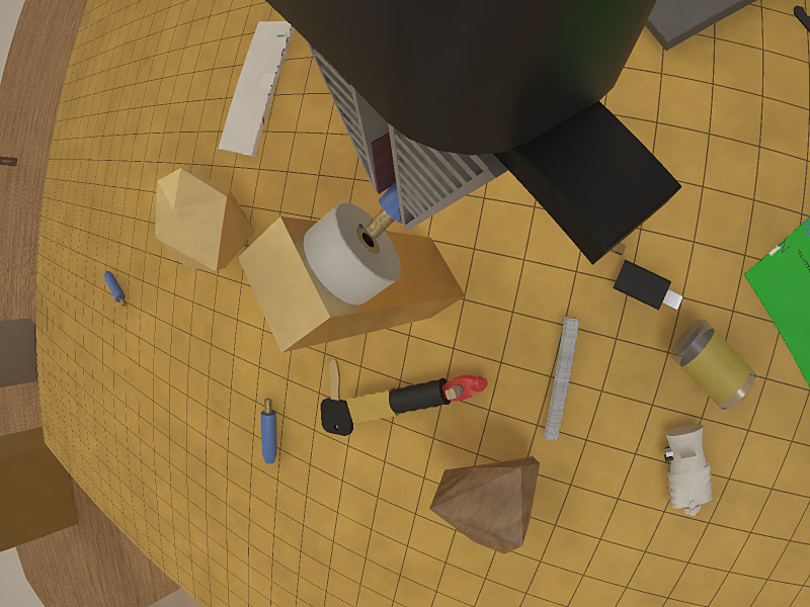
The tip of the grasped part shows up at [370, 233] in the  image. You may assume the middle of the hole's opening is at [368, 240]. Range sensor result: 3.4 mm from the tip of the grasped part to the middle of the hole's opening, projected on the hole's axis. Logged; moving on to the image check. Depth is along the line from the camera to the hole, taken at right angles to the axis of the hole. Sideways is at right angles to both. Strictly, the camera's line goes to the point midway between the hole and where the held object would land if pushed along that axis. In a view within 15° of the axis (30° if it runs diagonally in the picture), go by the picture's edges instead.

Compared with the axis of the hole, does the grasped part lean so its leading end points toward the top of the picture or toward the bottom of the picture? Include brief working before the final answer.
Leading end at [370, 233]
10 mm back along its center line: [389, 213]
If it were straight, that would be at [392, 216]
The difference has a component of 4.4 px toward the top of the picture
At about 3.04 px/mm, that's 4.4 / 3.04 = 1.4 mm
Its tail end leans asin(1.4 / 10) = 8° that way, so its leading end points toward the bottom of the picture
So: down

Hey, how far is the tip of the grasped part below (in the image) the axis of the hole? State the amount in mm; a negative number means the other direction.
-1.2

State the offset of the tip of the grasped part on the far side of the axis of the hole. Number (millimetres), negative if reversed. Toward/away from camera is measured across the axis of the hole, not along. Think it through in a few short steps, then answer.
Leading end at [370, 233], hole at [368, 240]
Gap along the axis ≈ 3.4 mm
Pushed straight in, it lands at [362, 239]
Its miss has a component of 3.8 px nearer to the camera
Scale that way ≈ 1.19 px/mm
Offset = 3.8 / 1.19 = 3.2 mm
So: -3.2

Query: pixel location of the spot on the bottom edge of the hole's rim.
[373, 246]

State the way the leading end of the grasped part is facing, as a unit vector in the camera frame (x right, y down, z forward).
[-0.68, 0.63, 0.37]

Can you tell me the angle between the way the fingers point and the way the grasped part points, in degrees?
57°
